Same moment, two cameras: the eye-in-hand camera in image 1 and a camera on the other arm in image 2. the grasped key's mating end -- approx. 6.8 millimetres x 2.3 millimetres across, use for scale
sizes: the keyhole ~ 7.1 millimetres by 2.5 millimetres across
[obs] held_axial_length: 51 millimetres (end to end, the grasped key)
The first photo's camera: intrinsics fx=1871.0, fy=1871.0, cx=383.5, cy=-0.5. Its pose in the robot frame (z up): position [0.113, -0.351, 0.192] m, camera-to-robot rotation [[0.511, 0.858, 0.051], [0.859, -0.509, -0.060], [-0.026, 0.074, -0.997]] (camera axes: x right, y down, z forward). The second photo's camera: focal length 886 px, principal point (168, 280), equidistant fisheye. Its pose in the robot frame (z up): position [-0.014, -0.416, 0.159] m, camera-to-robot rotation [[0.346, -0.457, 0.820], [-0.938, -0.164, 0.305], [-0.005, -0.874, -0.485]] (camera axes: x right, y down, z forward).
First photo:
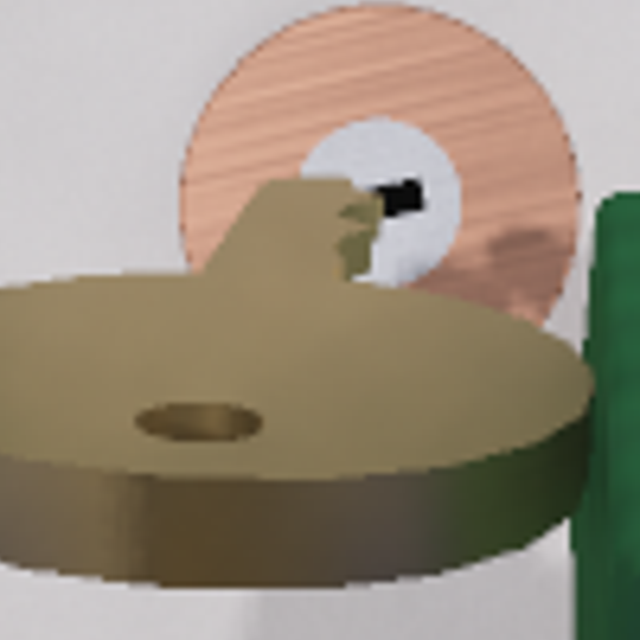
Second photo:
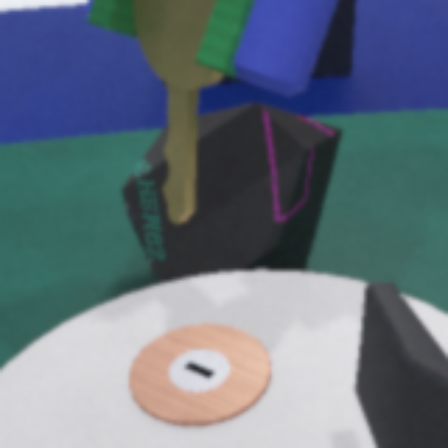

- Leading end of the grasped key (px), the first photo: (328, 195)
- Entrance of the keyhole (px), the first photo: (377, 203)
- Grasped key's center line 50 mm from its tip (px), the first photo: (176, 518)
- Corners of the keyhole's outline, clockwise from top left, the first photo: (328, 197), (419, 176), (426, 209), (335, 230)
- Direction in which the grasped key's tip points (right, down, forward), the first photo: [0.06, -0.08, 0.99]
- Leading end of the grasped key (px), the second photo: (177, 220)
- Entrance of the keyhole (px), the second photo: (199, 370)
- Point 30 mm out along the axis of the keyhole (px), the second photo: (183, 257)
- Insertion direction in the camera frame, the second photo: [0.13, 0.78, 0.61]
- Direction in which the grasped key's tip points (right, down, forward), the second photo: [-0.02, 0.86, 0.50]
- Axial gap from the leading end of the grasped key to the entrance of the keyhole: 38.6 mm
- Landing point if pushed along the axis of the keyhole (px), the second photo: (199, 369)
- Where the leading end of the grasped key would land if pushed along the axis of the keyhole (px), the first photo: (379, 203)

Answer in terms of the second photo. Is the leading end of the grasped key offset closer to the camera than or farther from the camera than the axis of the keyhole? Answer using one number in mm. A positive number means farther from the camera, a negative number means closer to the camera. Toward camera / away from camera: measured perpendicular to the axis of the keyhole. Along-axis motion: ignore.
0.1

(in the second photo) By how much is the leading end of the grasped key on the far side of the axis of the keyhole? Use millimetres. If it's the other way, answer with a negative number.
0.1

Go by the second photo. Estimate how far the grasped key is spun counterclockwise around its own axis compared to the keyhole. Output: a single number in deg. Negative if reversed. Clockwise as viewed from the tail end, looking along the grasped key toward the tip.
-16

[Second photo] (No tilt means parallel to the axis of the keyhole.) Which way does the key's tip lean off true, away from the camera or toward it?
Toward

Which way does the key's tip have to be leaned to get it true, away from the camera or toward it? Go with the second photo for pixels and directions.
Away

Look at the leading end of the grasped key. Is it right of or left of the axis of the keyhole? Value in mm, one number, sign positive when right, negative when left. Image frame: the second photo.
0.0

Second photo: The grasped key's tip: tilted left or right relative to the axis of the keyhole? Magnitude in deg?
Left, 9 degrees

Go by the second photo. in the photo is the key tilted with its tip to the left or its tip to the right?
left

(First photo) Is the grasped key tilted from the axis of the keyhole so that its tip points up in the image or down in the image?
Up
